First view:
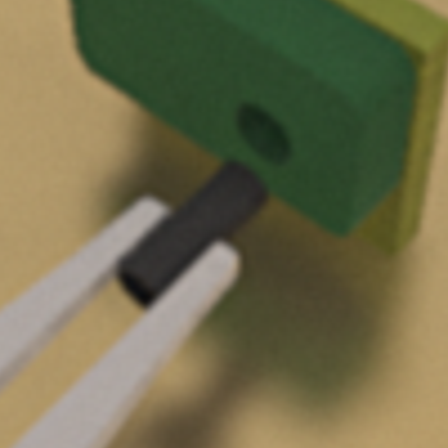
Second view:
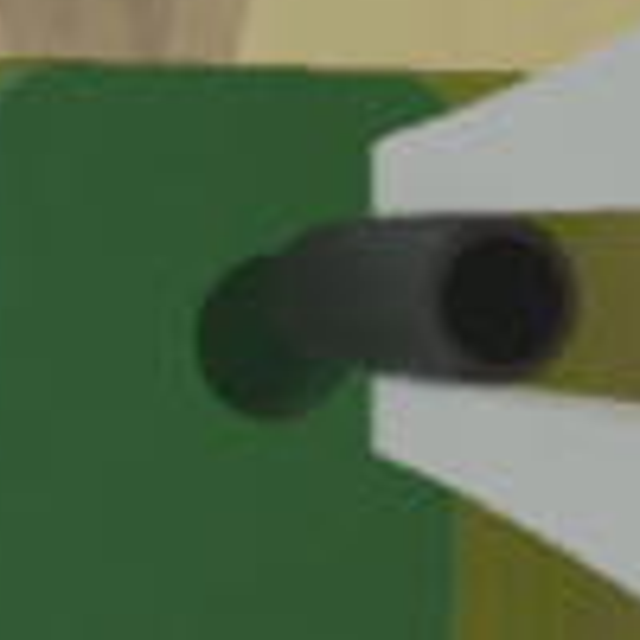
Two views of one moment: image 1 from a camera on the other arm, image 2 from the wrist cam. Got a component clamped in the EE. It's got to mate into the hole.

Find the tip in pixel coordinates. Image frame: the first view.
[245, 184]
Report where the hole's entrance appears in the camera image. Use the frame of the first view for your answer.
[263, 134]
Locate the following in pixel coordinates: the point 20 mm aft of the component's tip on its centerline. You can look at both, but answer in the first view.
[175, 254]
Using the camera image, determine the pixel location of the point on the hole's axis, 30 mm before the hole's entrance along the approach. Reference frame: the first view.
[154, 234]
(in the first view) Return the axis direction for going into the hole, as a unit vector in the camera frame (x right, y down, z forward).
[0.67, -0.66, 0.35]
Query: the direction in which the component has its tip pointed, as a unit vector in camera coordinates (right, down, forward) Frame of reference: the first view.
[0.64, -0.68, 0.37]
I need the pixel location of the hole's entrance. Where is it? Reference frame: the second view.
[276, 337]
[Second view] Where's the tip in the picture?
[338, 292]
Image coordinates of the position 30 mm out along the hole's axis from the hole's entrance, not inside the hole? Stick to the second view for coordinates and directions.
[419, 370]
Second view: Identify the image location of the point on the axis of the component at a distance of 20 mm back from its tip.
[439, 297]
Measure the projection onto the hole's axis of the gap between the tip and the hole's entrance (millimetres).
10.1
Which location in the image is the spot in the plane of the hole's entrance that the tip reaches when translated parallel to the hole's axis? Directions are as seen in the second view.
[294, 285]
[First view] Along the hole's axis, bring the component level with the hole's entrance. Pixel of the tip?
[280, 151]
